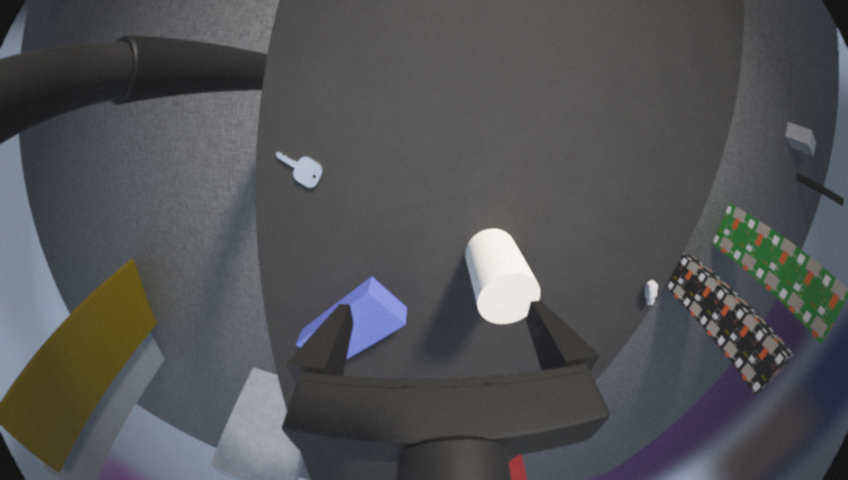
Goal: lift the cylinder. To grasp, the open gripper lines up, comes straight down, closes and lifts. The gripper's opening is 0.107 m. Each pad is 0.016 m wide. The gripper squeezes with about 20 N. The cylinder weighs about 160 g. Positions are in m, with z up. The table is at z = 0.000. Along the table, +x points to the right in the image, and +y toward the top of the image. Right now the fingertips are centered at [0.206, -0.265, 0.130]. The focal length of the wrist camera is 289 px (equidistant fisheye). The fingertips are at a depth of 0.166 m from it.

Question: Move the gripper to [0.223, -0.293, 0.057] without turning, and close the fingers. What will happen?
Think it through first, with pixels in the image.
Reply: Open fingertips: [392, 282] and [515, 280]
Their height above the table: 0.057 m
Way in: a finger hits the cylinder at [529, 289].
Answer: A finger hits the cylinder on the way in.

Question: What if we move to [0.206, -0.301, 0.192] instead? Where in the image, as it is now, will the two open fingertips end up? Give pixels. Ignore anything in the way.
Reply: [344, 434] and [540, 428]

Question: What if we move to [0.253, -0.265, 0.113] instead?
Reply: [429, 297] and [580, 290]

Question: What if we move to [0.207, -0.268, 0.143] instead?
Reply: [350, 332] and [535, 328]

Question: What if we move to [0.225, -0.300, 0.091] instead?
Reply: [392, 315] and [527, 311]
